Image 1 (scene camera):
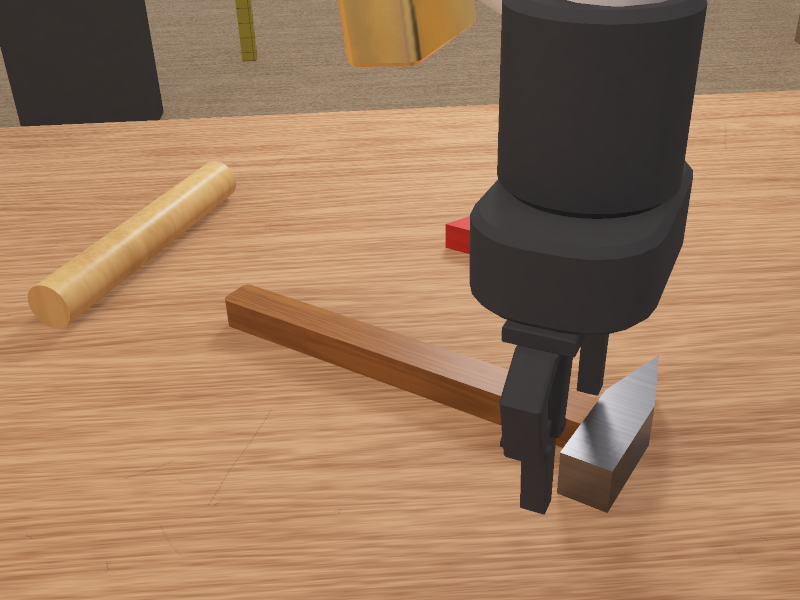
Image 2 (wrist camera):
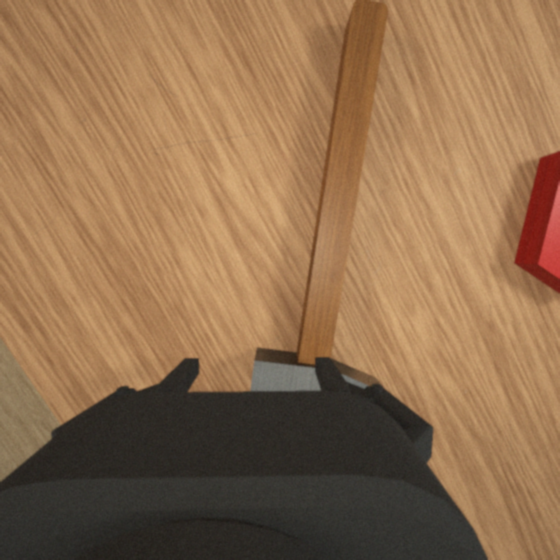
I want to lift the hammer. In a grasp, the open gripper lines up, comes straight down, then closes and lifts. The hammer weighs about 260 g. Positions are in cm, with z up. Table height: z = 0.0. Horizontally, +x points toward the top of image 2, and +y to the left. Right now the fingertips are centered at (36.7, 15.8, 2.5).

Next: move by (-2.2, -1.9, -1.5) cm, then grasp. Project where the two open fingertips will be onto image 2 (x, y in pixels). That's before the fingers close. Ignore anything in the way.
(238, 388) and (341, 387)

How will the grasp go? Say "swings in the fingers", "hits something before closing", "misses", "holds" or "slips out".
hits something before closing
